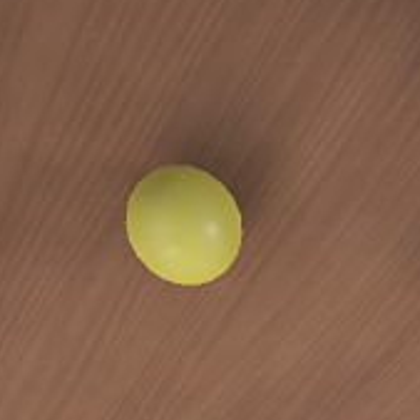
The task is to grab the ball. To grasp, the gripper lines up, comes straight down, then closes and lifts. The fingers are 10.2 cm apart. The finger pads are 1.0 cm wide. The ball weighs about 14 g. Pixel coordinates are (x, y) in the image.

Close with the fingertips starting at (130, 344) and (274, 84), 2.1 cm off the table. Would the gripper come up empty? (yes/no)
no
